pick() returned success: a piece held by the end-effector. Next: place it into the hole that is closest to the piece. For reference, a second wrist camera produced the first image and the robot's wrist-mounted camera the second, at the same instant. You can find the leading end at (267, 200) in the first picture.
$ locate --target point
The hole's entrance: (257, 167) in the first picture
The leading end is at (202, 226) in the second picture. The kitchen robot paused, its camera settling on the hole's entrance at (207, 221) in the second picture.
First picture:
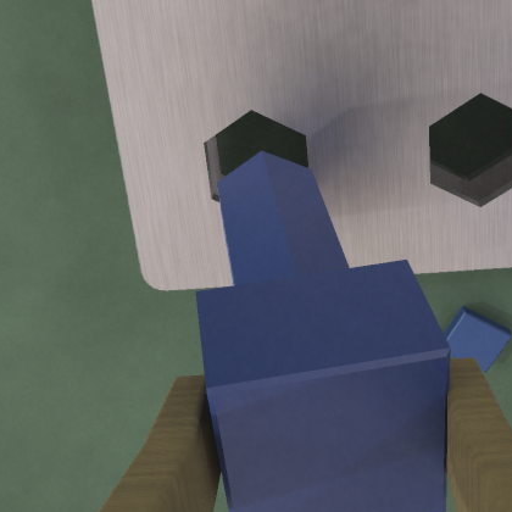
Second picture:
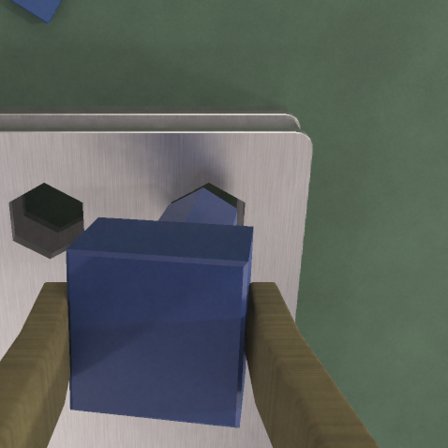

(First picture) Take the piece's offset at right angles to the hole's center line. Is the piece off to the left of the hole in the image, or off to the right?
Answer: It's off to the right.
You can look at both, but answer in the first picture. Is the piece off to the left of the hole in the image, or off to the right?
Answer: It's off to the right.
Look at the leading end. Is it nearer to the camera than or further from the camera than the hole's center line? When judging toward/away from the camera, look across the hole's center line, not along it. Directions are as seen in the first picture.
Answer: Further
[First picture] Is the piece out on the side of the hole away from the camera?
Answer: Yes
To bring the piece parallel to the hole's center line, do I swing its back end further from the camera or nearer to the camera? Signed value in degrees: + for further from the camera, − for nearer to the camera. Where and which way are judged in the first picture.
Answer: -6
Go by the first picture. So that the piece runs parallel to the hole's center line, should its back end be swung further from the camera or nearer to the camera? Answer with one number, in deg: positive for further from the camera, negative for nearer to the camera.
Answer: -6
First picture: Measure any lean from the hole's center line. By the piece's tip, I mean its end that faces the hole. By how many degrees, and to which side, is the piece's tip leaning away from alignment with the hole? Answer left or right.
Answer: 12 degrees, left
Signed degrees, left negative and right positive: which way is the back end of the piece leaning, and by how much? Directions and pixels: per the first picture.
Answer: +12°
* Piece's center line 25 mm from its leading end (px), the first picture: (279, 246)
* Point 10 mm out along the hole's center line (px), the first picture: (255, 178)
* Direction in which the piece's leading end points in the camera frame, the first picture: [-0.18, -0.56, 0.81]
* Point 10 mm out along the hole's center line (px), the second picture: (209, 232)
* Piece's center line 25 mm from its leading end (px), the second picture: (193, 245)
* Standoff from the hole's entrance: 14.7 mm
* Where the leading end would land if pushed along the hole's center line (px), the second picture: (199, 210)
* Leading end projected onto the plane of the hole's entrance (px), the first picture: (270, 183)
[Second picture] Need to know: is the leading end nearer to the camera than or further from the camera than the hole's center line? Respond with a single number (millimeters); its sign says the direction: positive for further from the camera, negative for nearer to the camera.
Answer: -5.4
